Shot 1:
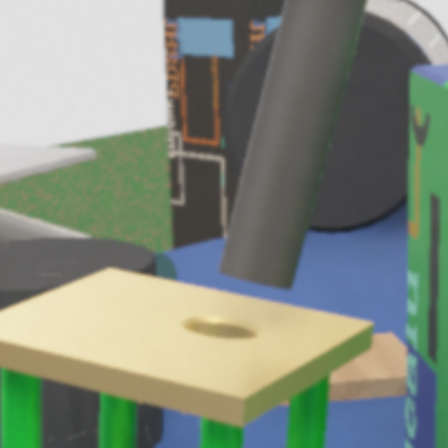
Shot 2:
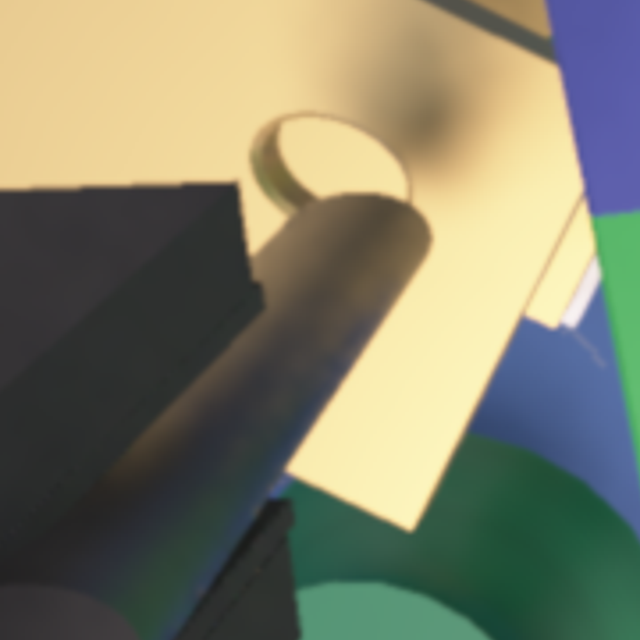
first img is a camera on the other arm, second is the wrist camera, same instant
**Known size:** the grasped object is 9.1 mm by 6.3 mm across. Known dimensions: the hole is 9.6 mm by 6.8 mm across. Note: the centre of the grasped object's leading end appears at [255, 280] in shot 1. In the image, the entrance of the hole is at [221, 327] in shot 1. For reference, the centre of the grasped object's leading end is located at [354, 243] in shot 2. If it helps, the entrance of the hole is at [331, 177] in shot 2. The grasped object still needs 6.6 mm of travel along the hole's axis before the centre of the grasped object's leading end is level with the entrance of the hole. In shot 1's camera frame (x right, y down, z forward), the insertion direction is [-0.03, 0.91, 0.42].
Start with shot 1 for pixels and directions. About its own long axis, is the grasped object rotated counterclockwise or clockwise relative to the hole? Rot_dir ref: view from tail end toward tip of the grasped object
Counterclockwise

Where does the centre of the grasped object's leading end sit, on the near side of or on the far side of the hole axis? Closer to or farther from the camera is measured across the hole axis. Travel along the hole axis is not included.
Near side

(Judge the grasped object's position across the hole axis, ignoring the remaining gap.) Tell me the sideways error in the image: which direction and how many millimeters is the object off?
Right, 3.7 mm

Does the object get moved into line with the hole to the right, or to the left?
left

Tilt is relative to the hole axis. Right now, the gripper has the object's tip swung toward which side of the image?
Left

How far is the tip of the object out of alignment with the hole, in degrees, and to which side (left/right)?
11.1 degrees, left

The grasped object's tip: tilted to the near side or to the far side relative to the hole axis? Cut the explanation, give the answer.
Near side

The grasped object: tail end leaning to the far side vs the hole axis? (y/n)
Yes
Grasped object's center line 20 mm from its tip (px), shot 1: [298, 112]
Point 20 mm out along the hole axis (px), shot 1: [229, 163]
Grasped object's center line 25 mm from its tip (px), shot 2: [268, 349]
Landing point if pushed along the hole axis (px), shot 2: [393, 203]
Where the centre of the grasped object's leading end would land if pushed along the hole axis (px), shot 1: [252, 333]

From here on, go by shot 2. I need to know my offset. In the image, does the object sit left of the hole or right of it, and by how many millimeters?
Right of it, 3.7 mm

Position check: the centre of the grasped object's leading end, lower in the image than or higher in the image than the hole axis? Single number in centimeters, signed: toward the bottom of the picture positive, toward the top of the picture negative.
0.17

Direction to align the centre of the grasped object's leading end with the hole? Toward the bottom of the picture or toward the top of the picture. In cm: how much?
0.17 cm up
